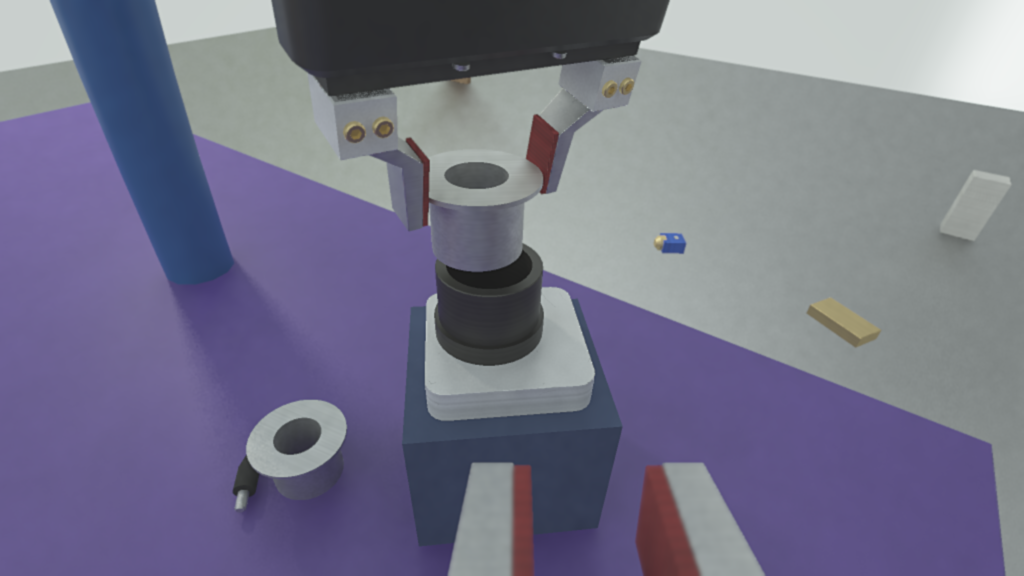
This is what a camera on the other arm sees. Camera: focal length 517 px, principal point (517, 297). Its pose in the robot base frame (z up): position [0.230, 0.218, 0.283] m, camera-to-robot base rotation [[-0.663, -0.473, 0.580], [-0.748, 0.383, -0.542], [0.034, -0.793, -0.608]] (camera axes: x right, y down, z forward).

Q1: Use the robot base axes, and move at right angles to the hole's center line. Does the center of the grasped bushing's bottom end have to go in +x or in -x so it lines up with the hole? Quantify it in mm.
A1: -x, 0.8 mm
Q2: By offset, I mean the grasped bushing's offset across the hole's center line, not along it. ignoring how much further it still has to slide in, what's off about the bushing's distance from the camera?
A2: it's too close
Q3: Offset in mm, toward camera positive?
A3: 2.9 mm
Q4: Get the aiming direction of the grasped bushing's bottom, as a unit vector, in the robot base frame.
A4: [0.00, 0.00, -1.00]
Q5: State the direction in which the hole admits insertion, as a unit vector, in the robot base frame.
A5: [0.00, 0.00, -1.00]
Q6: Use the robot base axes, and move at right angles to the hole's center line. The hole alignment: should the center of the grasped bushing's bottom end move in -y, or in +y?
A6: -y
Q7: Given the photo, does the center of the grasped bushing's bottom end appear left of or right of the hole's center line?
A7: Left
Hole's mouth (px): (489, 263)
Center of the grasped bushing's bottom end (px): (477, 245)
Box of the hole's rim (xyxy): [446, 240, 532, 289]
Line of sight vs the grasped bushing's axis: 58°
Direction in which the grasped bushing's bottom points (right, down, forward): [-0.04, 0.79, 0.61]
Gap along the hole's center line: 10.6 mm
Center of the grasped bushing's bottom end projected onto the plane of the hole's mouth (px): (477, 267)
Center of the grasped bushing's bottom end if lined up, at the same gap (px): (489, 242)
